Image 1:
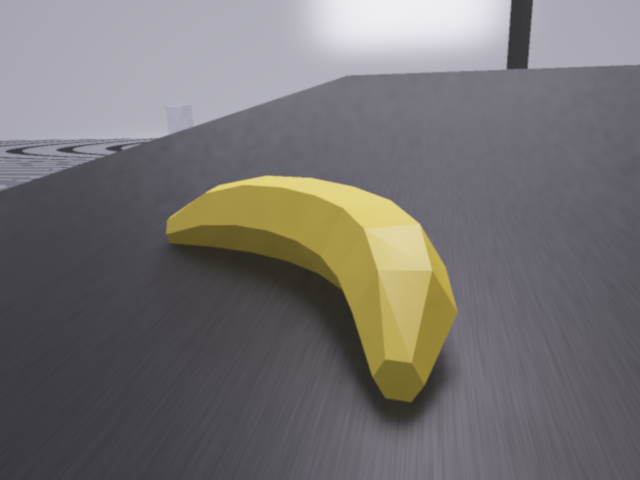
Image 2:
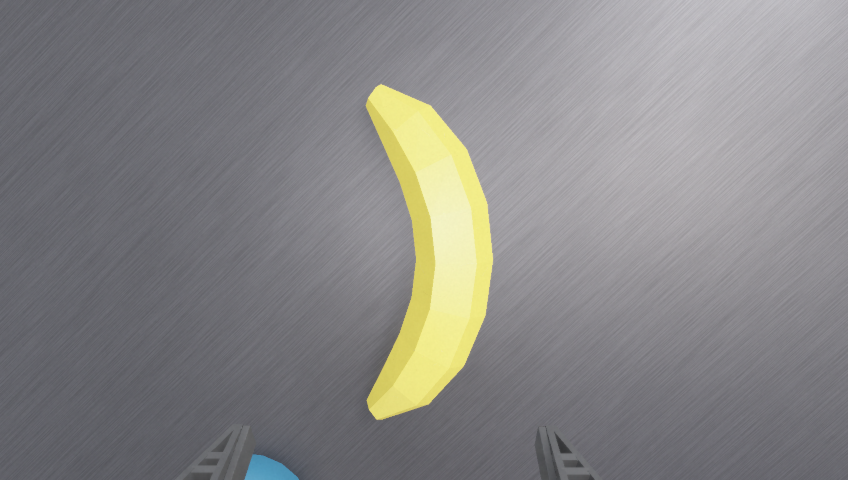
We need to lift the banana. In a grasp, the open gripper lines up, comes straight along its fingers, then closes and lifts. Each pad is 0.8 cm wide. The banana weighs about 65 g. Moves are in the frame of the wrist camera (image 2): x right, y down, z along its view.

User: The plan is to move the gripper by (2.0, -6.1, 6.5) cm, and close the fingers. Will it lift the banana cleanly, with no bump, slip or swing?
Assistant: Yes

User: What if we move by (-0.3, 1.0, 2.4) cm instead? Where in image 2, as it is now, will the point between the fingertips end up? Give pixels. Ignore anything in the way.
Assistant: (389, 435)

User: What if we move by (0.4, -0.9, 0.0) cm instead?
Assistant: (408, 399)

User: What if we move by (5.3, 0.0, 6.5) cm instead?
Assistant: (536, 370)

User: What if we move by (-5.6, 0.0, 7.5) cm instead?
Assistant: (273, 363)

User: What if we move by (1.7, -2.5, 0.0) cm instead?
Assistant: (457, 341)

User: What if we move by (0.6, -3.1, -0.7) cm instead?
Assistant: (418, 322)
